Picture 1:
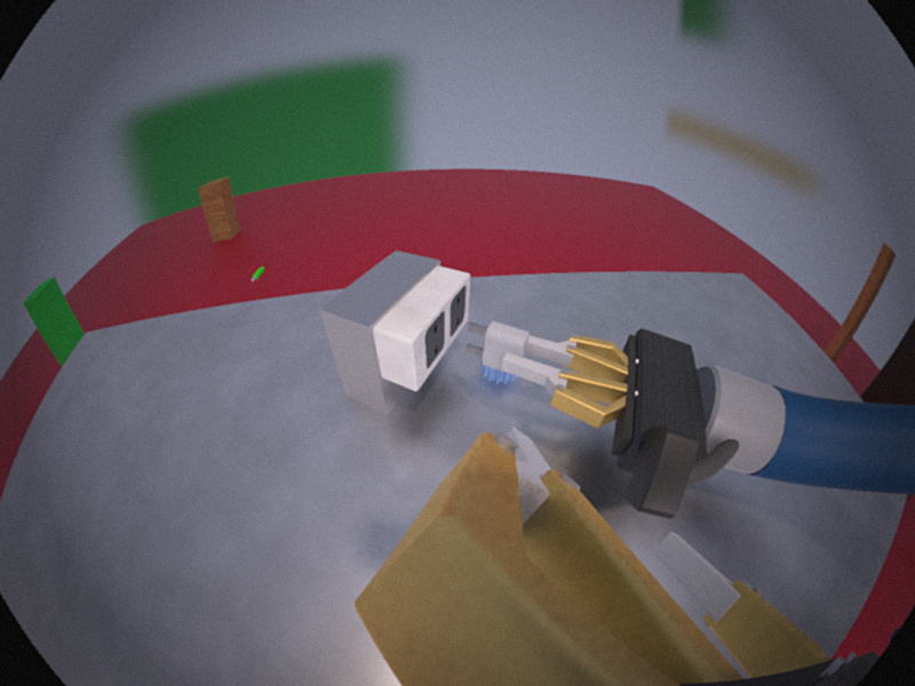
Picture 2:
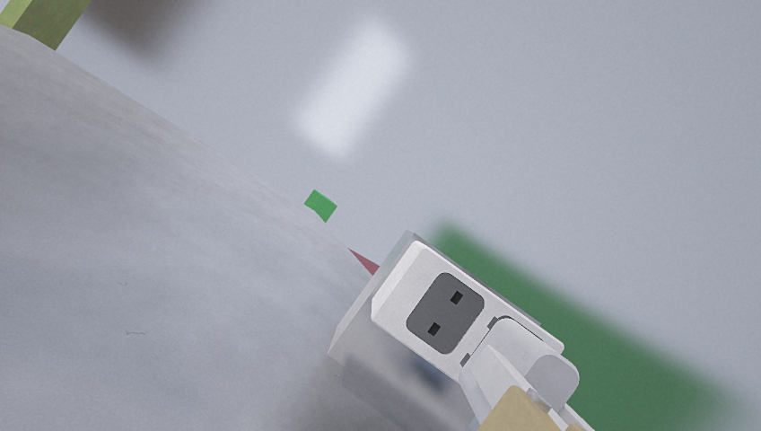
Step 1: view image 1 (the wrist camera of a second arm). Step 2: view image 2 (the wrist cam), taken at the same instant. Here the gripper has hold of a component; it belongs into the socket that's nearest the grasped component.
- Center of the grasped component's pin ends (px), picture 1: (468, 337)
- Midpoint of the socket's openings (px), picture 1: (435, 340)
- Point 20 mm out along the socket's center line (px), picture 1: (459, 348)
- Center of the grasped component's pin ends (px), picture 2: (479, 341)
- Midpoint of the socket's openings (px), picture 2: (445, 313)
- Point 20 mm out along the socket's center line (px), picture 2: (455, 327)
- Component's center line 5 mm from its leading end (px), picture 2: (484, 346)
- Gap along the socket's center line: 22 mm
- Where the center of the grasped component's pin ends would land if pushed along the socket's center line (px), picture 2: (465, 323)
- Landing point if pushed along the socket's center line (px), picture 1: (442, 329)
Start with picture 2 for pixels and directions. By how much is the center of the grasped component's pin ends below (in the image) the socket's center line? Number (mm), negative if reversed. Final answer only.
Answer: 6
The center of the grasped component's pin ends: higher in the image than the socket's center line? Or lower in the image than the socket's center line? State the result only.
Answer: Lower
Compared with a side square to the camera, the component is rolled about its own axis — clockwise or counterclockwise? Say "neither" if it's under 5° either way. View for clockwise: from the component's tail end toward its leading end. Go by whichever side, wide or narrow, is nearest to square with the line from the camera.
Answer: Counterclockwise
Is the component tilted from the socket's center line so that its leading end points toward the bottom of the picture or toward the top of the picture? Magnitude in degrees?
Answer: 0°
